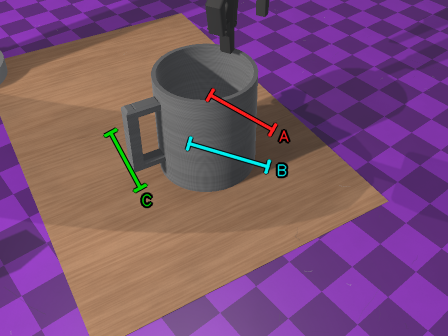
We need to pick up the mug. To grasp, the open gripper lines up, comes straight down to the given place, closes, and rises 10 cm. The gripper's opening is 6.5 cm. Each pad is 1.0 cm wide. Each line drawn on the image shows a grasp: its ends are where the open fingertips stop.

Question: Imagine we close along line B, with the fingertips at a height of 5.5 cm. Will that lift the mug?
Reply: No.
